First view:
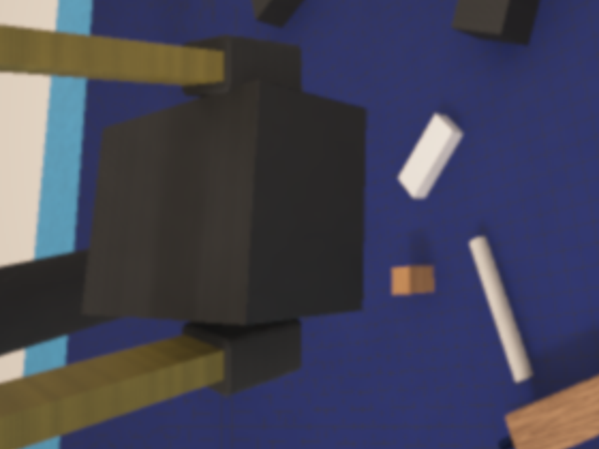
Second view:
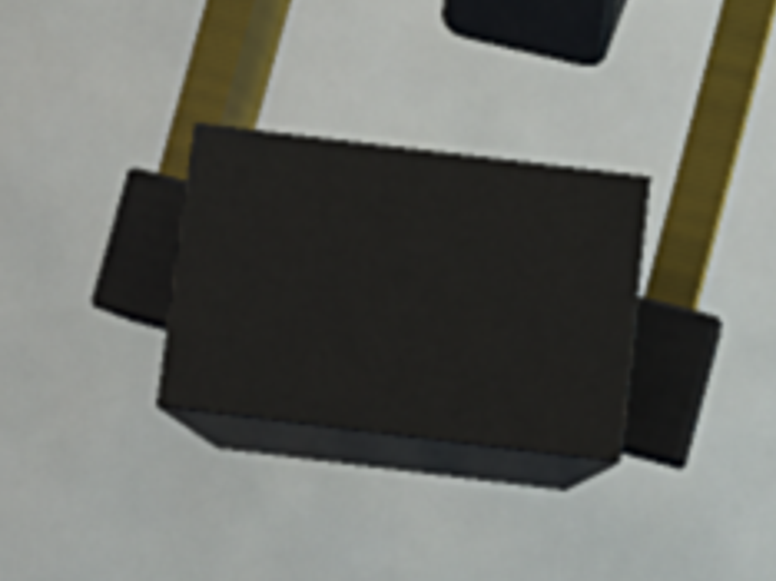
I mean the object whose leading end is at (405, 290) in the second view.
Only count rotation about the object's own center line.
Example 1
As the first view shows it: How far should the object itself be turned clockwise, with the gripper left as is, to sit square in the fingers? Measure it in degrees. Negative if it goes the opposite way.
-9
